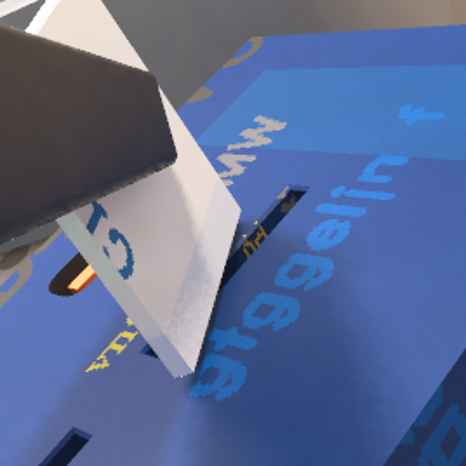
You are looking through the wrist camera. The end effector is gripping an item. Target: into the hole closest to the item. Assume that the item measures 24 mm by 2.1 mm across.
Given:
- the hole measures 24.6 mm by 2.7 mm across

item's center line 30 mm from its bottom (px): (42, 49)
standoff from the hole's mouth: 1.1 mm
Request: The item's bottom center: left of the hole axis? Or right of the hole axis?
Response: left
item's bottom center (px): (211, 288)
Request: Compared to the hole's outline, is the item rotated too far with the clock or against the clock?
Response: against
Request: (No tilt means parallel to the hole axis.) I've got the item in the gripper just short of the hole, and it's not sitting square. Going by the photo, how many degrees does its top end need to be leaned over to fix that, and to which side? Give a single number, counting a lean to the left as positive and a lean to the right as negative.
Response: -1.7°
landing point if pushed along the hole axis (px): (216, 296)
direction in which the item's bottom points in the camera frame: [0.52, 0.78, 0.36]
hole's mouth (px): (228, 266)
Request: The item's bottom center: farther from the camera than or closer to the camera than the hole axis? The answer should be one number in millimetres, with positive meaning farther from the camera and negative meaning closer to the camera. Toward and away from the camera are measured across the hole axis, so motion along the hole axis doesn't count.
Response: -3.6
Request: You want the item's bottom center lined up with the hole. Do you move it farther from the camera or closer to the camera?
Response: farther
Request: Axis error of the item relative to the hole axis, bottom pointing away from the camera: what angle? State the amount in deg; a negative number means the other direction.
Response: -0.9
